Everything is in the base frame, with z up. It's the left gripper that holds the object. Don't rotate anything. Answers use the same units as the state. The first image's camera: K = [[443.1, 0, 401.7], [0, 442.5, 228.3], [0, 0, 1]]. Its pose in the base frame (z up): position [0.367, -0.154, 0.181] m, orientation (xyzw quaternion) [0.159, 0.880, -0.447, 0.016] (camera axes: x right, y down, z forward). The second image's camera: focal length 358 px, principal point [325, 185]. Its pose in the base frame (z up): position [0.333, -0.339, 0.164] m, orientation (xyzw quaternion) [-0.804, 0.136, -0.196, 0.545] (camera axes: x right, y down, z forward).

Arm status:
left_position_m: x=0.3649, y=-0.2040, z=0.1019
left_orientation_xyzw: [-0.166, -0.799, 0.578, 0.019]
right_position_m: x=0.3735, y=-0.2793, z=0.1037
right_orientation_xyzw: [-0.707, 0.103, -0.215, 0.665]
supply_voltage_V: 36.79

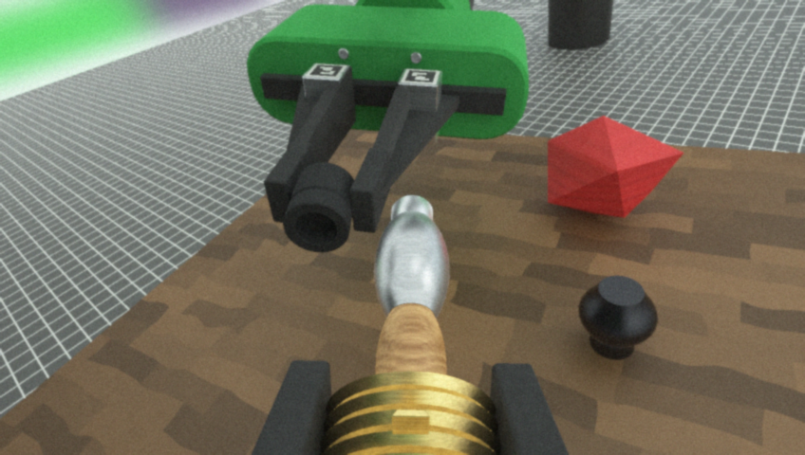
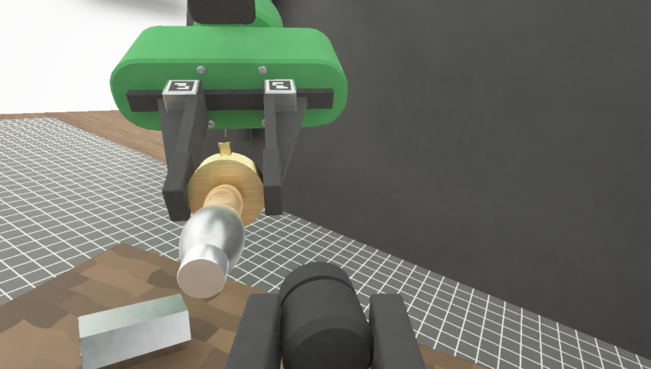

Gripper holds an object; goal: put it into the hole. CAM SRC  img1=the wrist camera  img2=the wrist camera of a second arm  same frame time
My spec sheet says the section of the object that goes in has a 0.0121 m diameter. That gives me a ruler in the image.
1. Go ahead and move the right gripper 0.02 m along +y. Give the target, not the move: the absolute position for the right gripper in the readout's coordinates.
x=0.3735, y=-0.2593, z=0.1037
